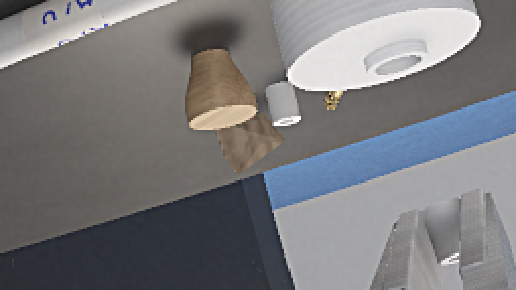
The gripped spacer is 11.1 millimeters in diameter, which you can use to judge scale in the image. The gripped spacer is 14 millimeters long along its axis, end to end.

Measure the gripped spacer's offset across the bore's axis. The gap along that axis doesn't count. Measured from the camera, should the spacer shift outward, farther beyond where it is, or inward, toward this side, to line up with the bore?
Outward
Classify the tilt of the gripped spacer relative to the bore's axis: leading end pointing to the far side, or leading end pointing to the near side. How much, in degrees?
Far side, 9.5°
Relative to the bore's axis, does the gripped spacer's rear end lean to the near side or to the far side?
Near side
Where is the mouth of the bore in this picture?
[398, 65]
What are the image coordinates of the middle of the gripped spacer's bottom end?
[441, 206]
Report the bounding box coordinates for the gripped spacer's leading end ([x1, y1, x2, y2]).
[420, 198, 461, 214]
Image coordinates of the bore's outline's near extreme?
[395, 58]
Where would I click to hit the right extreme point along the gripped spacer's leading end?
[461, 199]
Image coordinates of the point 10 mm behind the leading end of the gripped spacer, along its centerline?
[453, 242]
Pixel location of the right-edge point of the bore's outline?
[421, 58]
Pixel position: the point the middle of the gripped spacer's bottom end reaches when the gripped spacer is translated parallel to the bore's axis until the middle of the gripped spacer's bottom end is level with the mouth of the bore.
[395, 60]
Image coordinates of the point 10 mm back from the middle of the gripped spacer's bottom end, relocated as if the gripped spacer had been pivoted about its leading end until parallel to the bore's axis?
[452, 243]
